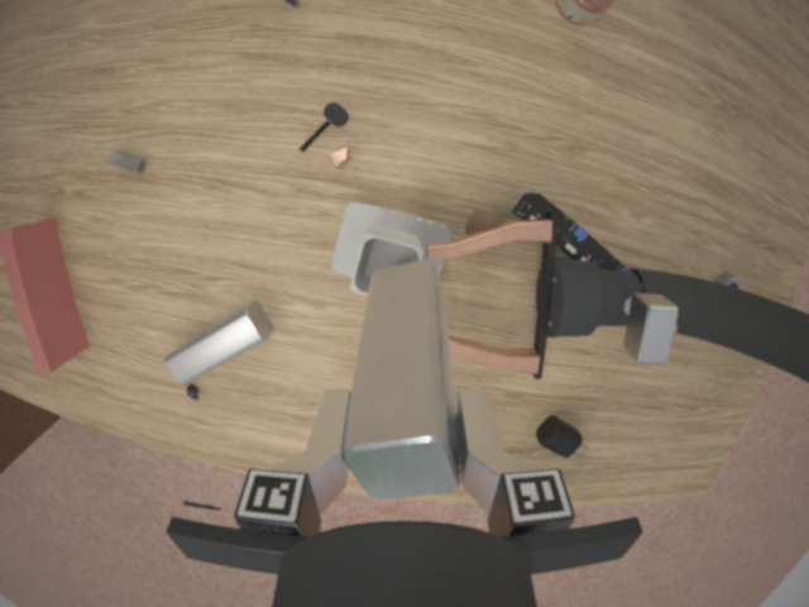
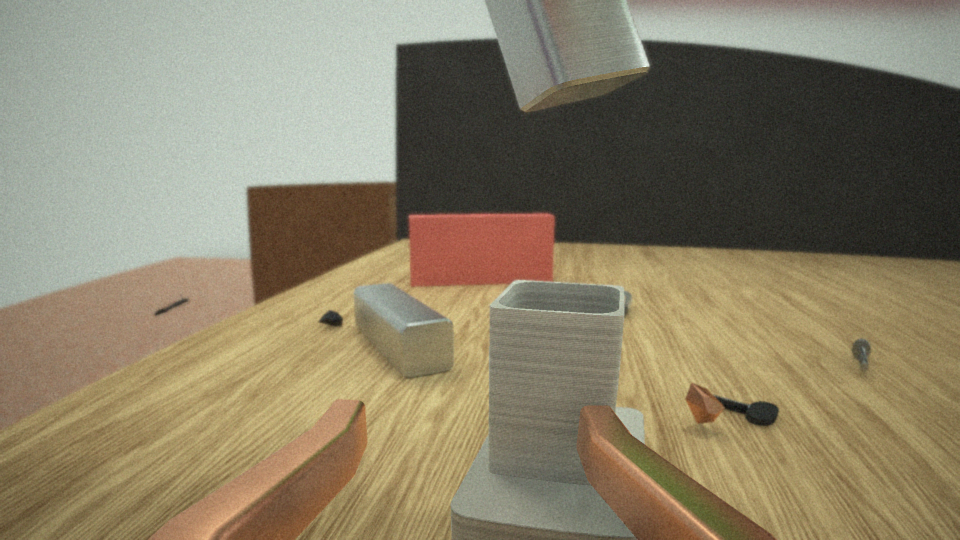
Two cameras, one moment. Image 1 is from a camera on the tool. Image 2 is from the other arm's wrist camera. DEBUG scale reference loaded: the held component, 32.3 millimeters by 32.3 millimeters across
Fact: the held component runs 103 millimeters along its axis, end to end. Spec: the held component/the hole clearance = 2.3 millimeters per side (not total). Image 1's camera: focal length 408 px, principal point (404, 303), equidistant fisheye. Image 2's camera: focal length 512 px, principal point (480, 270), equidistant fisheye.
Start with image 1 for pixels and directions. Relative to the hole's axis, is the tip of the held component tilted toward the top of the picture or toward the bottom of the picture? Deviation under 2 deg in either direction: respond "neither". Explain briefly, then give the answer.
Tip at (409, 291)
50 mm back along its center line: (406, 359)
If it were straight, that would be at (413, 327)
The difference has a component of 34.4 px toward the bottom of the picture
At about 2.37 px/mm, that's 34.4 / 2.37 = 14.5 mm
Its tail end leans asin(14.5 / 50) = 17° that way, so its tip points toward the top of the picture
Answer: Up

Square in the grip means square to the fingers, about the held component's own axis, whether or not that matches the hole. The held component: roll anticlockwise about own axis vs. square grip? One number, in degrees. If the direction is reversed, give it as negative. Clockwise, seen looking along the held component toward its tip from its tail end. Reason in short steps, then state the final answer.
Across its tip, its midline runs from (380, 297) to (438, 285)
Square in the fingers, that would run from (379, 290) to (439, 291)
So it's rolled about 15° anticlockwise
Answer: 15

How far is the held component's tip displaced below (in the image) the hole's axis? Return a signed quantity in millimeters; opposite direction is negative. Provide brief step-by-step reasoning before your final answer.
Tip at (409, 291), hole at (386, 269)
Gap along the axis ≈ 62.7 mm
Pushed straight in, it lands at (405, 265)
Its miss has a component of 4.9 px toward the top of the picture
Scale that way ≈ 1.51 px/mm
Offset = 4.9 / 1.51 = 3.2 mm
Answer: -3.2

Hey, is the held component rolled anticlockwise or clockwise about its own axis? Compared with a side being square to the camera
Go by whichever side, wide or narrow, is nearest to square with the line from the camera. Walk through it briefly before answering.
Across its tip, its midline runs from (380, 297) to (438, 285)
Square to the camera, that would run from (378, 290) to (439, 292)
So it's rolled about 16° anticlockwise
Answer: Anticlockwise

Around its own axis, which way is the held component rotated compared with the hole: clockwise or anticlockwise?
Anticlockwise

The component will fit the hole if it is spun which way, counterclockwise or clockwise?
clockwise

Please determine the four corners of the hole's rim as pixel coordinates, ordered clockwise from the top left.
(366, 235), (421, 250), (405, 303), (351, 289)

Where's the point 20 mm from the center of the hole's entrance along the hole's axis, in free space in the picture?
(385, 277)

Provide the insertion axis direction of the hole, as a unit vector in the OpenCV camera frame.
[-0.03, -0.30, 0.95]

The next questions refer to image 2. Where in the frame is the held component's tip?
(584, 92)

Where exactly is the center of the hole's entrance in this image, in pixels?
(562, 295)

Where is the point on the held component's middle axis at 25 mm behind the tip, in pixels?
(558, 13)

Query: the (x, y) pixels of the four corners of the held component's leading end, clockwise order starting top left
(521, 114), (559, 88), (653, 70), (603, 95)

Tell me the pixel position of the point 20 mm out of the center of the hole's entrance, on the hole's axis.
(564, 233)

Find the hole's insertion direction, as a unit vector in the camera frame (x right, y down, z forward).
[0.00, 0.98, 0.19]

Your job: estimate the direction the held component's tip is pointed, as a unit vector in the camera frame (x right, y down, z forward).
[0.29, 0.95, 0.14]

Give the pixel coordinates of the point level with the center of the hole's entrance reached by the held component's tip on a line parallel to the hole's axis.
(579, 305)
